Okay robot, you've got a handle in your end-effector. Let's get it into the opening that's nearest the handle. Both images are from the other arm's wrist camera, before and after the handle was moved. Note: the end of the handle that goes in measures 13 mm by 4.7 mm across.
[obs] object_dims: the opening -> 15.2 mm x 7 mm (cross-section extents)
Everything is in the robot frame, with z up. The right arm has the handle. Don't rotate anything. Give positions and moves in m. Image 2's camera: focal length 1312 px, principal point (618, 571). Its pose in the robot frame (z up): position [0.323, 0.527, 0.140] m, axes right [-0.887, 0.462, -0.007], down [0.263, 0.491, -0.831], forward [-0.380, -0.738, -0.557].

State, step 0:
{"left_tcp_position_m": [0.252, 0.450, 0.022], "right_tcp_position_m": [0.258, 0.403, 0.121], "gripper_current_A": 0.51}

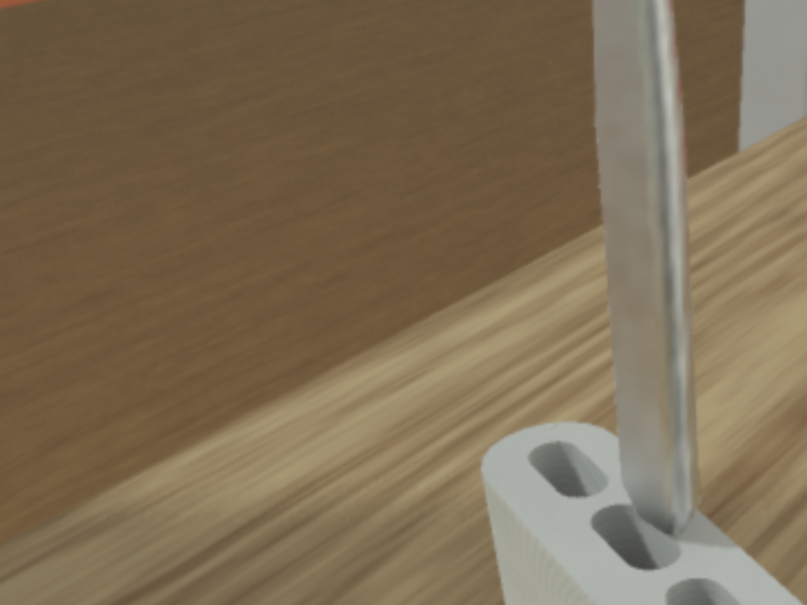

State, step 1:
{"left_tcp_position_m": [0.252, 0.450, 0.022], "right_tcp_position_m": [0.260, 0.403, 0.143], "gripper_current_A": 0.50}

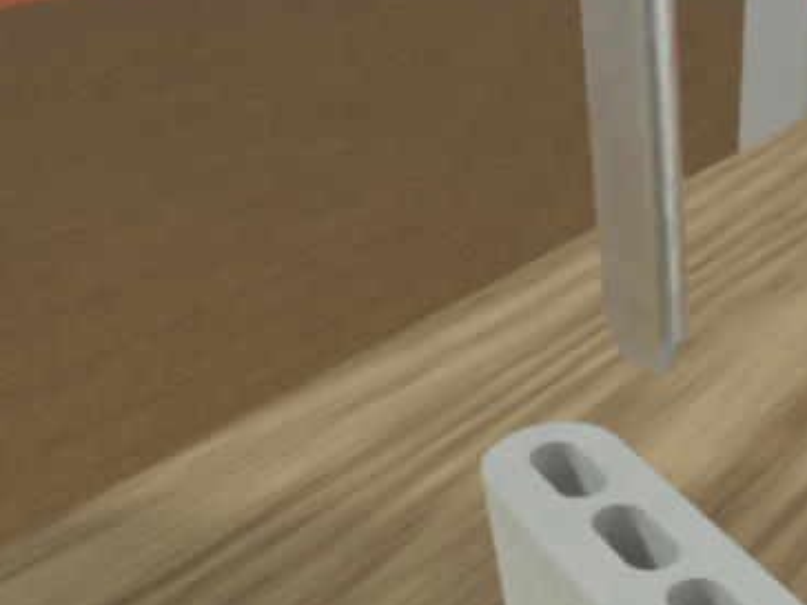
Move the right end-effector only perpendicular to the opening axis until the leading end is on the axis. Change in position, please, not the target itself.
[0.004, 0.000, 0.000]
